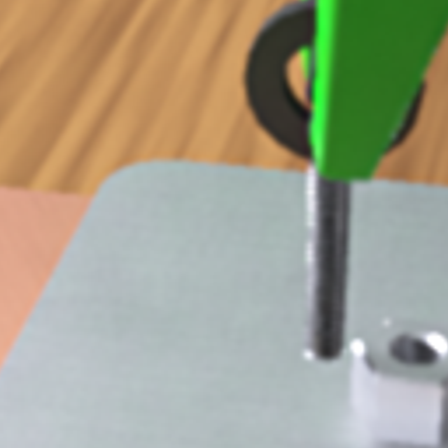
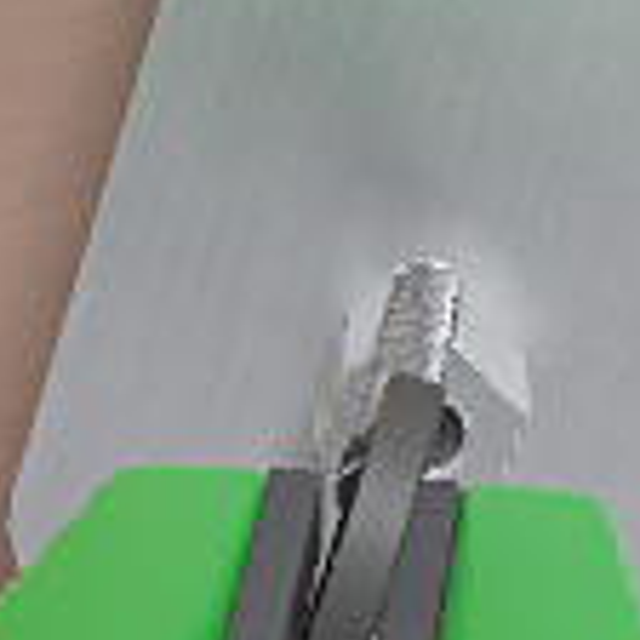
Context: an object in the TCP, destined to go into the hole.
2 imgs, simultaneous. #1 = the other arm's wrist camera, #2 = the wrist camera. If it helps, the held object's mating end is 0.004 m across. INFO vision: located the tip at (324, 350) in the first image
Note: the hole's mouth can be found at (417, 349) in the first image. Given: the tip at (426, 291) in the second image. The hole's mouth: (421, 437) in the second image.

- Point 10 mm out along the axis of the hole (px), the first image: (422, 261)
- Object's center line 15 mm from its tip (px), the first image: (329, 225)
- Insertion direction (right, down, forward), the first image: [-0.01, 0.81, 0.58]
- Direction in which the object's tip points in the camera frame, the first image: [-0.02, 0.75, 0.66]
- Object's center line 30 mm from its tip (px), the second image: (362, 551)
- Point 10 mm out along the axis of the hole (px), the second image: (421, 519)
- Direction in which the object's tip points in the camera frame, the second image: [-0.09, -0.32, 0.94]
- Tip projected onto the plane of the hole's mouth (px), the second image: (426, 288)
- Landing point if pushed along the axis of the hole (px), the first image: (324, 353)
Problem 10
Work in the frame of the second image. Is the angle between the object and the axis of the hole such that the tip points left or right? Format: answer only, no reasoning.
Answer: Right
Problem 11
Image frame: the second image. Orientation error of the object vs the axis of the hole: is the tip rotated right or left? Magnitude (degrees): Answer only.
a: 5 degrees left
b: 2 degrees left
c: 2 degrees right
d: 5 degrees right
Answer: d
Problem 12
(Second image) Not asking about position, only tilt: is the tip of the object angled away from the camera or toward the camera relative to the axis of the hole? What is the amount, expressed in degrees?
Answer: 0 degrees
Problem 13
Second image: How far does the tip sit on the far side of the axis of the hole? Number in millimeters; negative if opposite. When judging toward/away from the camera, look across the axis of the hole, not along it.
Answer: -9.2
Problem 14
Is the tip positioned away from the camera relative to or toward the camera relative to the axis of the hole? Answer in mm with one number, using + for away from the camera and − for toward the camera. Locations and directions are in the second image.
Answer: -9.2
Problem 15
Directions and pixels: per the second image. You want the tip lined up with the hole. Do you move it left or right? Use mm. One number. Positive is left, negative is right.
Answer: 0.3
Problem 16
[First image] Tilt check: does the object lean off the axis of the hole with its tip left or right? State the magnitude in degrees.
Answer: Left, 1 degree
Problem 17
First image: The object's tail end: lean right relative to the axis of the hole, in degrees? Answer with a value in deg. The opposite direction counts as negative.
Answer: 1
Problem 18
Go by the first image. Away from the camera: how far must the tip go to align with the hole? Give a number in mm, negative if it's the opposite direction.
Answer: 1.4
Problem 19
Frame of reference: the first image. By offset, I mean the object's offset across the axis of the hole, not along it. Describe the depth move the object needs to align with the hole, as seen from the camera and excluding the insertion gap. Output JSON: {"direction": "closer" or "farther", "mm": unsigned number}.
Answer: {"direction": "farther", "mm": 1.4}
